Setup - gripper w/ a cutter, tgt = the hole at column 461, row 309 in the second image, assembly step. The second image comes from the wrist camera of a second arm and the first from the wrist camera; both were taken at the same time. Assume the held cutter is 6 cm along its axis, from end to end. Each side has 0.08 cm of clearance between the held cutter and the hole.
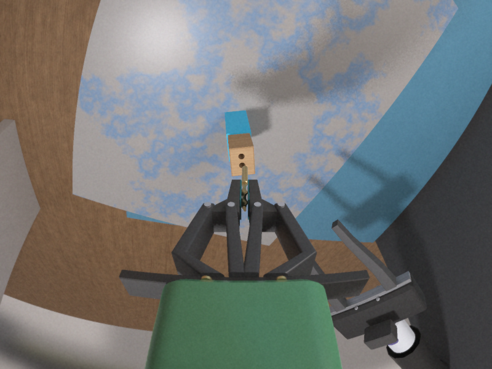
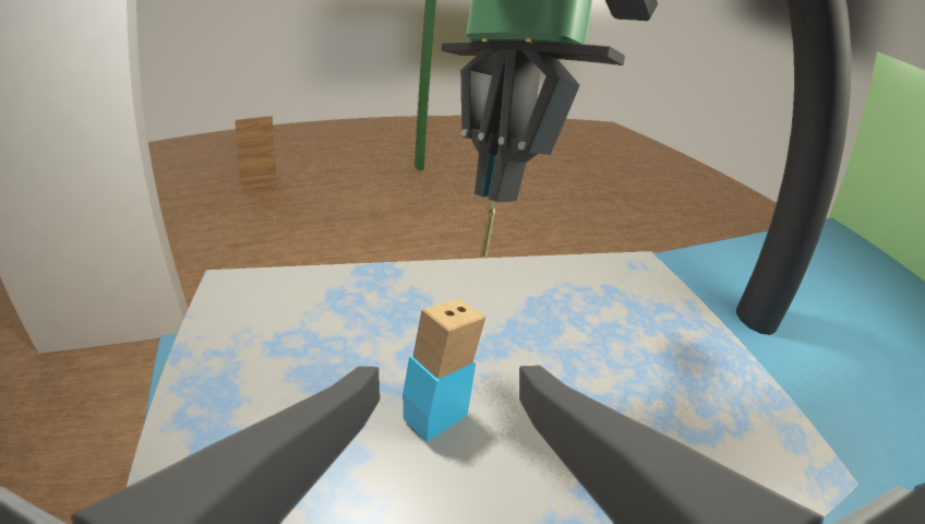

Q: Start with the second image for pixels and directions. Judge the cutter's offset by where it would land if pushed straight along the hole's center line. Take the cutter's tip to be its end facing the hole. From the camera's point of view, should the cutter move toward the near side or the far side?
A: Toward the near side.
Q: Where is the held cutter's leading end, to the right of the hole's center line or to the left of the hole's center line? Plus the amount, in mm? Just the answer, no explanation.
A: 4.9 mm right
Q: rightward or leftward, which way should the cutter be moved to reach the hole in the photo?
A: leftward
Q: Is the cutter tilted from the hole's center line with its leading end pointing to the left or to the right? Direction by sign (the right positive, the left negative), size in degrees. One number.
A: 4
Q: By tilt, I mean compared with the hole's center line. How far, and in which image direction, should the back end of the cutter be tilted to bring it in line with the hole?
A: 4° to the right
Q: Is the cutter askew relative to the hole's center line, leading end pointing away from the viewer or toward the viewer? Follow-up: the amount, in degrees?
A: 4 degrees toward
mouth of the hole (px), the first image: [241, 156]
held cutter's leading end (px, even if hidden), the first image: [244, 168]
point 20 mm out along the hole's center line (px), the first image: [243, 165]
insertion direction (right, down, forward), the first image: [-0.09, -0.54, 0.84]
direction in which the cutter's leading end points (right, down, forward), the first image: [0.00, -0.54, 0.84]
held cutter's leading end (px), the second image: [482, 256]
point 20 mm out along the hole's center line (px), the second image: [467, 283]
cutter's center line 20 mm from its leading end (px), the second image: [488, 226]
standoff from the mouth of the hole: 38.2 mm
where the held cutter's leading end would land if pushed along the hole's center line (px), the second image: [469, 307]
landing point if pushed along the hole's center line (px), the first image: [241, 150]
